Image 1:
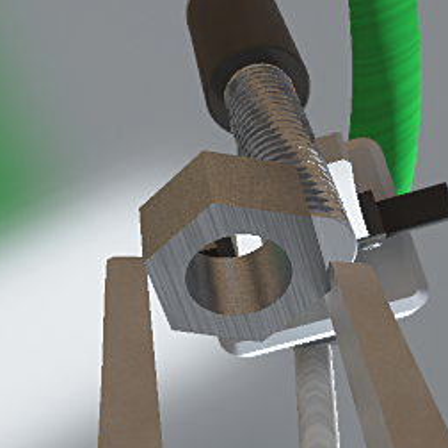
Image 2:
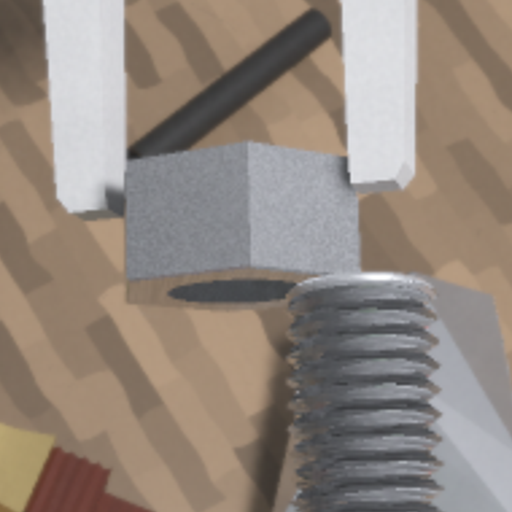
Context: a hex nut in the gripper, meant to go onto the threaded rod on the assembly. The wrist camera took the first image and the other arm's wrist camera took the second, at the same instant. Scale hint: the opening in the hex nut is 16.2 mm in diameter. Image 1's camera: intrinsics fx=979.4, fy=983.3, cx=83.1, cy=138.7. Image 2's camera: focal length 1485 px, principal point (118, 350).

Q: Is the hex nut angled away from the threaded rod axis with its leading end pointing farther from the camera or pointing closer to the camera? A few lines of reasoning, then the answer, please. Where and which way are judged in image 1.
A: If it were straight, the hex nut would be seen about 34° from end-on
It's seen about 39° from end-on
Its tail end leans 39 - 34 = 5° farther from the camera, so its leading end points closer to the camera
Answer: Closer
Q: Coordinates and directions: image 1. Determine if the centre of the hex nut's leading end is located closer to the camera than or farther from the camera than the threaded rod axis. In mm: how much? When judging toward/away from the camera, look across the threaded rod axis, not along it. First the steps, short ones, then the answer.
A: Image 1: leading end at (227, 220), threaded rod at (312, 252)
Image 2: leading end at (237, 291), threaded rod at (360, 290)
Let g be the gap along the axis, d the offset away from image 1's camera, and s the offset to the right in image 1
s ≈ -12.0 mm
In image 1 it looks -9.0 mm out along the axis: 0.61 g + 0.79 d + 0.05 s = -9.0
In image 2 it looks 0.3 mm out along the axis: 0.97 g + 0.25 d - 0.04 s = 0.3
Solving: g = 3.2 mm, d = -13.1 mm
Answer: 13.1 mm closer
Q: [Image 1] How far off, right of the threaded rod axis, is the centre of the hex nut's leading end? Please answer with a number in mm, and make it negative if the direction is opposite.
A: -12.0
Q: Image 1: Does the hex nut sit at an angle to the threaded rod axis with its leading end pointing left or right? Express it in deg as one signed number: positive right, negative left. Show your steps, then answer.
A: Leading end at (227, 220)
10 mm back along its center line: (235, 260)
If it were straight, that would be at (235, 256)
The difference has a component of 1.4 px left
At about 6.52 px/mm, that's 1.4 / 6.52 = 0.2 mm
Its tail end leans asin(0.2 / 10) = 1° that way, so its leading end points right
Answer: +1
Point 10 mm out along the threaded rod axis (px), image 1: (324, 289)
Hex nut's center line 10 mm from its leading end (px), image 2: (235, 206)
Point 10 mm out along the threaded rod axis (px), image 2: (357, 199)
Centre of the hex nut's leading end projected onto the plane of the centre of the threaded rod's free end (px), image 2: (238, 319)
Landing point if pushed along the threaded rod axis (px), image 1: (225, 209)
